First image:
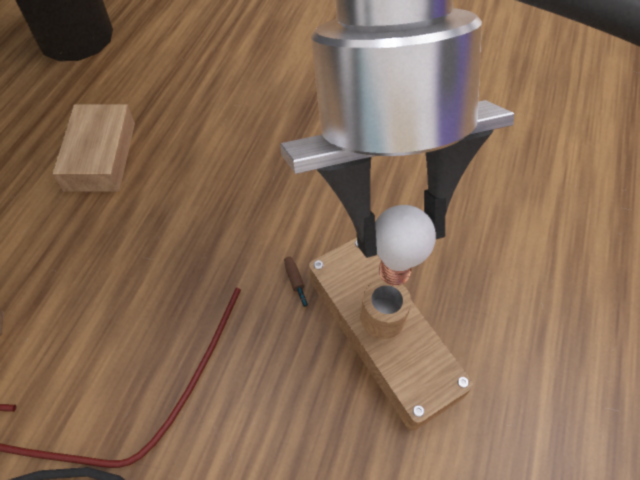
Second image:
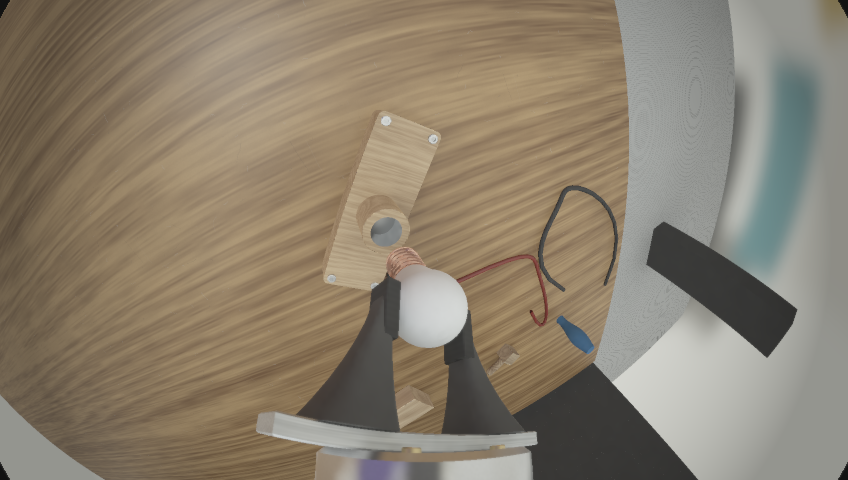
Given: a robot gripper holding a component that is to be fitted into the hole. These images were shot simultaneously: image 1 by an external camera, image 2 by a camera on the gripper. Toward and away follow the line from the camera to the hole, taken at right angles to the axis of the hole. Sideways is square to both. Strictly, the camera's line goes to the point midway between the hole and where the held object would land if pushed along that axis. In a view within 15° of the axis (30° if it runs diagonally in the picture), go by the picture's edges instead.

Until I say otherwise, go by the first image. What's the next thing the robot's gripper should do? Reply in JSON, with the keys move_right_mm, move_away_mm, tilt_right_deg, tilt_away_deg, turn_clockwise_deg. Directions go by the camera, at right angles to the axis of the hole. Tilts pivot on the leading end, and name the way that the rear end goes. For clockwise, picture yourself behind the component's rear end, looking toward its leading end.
{"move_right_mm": 0.0, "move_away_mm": 0.0, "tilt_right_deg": 0, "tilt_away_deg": 0, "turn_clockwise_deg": 0}
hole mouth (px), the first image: [387, 299]
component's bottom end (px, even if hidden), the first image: [394, 272]
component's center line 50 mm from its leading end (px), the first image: [407, 220]
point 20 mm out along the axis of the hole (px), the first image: [391, 283]
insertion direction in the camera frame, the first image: [-0.01, 0.53, 0.85]
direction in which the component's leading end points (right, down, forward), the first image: [-0.01, 0.53, 0.85]
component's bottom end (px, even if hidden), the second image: [402, 261]
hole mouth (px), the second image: [386, 232]
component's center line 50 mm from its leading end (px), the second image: [441, 333]
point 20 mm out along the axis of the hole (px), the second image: [395, 248]
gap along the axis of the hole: 33 mm
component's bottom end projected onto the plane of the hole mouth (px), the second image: [386, 232]
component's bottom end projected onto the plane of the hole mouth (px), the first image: [387, 299]
